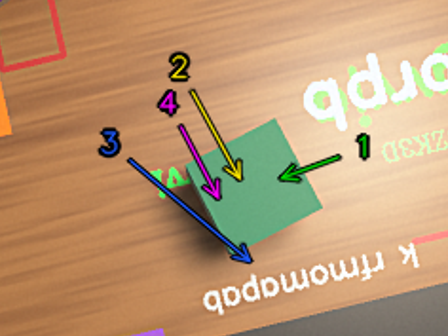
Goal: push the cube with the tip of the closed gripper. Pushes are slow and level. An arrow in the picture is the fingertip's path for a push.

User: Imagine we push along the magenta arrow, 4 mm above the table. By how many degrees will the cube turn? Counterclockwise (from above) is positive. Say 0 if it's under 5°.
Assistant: 24
